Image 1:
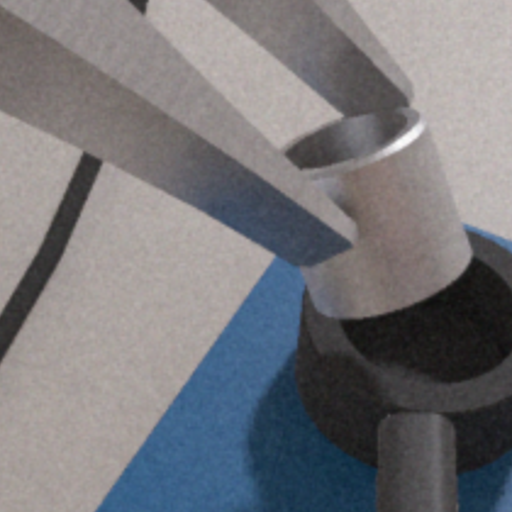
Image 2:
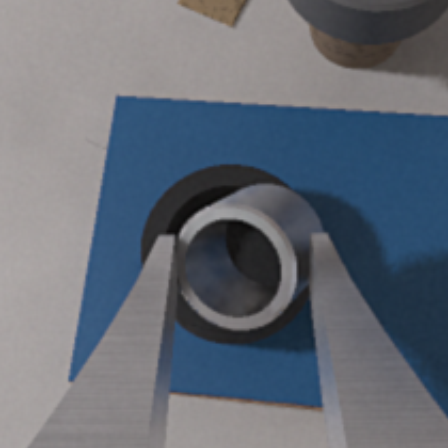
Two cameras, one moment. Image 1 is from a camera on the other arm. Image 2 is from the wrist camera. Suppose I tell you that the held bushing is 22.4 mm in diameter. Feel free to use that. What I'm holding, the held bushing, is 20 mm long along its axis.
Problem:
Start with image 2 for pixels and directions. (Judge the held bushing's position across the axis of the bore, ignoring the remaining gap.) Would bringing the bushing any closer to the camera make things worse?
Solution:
Yes
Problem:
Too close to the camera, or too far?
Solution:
Too close.
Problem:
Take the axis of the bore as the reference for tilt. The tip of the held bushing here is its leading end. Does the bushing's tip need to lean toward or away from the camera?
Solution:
It needs to lean toward the camera.
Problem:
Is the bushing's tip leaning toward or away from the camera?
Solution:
It's leaning away from the camera.
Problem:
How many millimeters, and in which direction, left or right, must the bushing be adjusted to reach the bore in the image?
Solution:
8.2 mm, left
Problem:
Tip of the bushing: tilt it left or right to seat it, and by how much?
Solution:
Left by 22°
